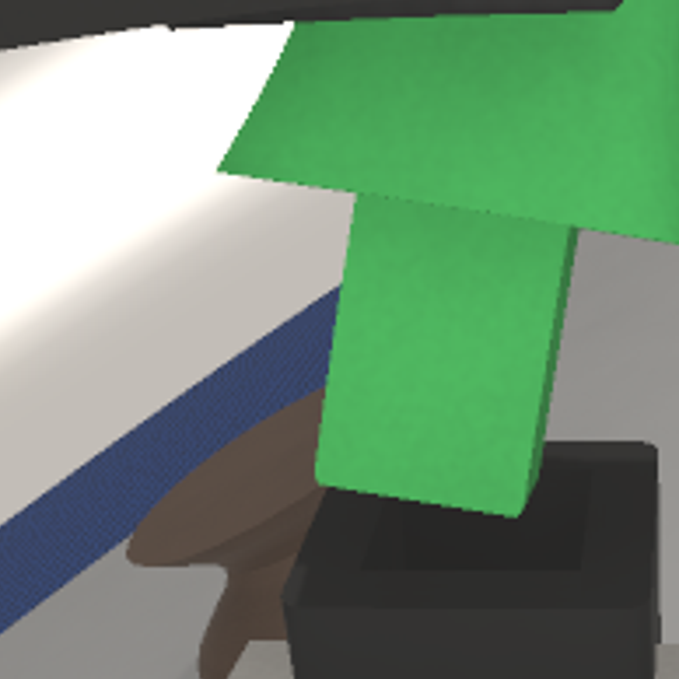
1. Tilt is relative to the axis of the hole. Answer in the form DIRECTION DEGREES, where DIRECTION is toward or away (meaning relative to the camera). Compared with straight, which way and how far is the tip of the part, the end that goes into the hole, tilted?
toward 17
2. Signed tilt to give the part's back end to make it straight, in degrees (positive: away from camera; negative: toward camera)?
-17°
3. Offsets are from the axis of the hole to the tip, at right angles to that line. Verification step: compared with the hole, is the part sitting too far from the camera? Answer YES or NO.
NO
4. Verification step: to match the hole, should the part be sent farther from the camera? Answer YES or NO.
YES
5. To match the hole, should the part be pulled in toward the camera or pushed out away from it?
Pushed out
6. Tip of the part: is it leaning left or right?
Left.
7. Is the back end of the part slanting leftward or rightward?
It slants rightward.
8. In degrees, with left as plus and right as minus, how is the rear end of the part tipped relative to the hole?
-13°
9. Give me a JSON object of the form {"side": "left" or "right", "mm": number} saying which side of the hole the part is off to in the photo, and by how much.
{"side": "left", "mm": 3}
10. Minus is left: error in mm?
-3 mm
